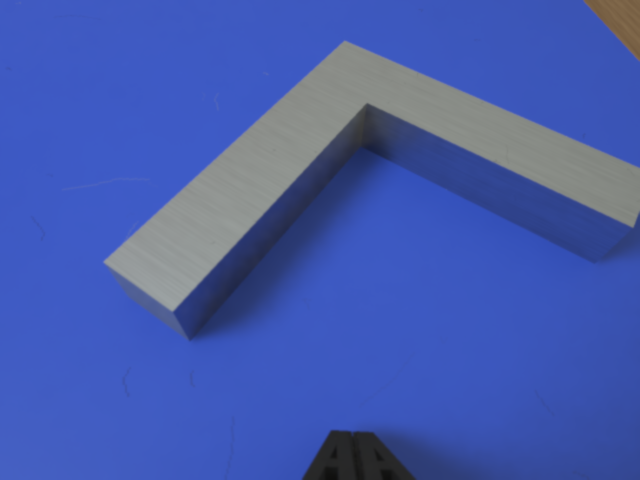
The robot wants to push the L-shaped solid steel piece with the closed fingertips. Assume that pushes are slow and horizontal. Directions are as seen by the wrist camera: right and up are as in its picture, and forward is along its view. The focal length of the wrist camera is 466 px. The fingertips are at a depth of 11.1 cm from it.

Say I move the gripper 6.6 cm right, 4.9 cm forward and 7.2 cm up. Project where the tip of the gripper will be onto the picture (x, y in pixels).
[535, 170]

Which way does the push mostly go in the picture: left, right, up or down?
up

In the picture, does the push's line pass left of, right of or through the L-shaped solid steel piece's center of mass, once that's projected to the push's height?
Right of it

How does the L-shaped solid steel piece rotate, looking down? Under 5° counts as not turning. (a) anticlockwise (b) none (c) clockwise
a
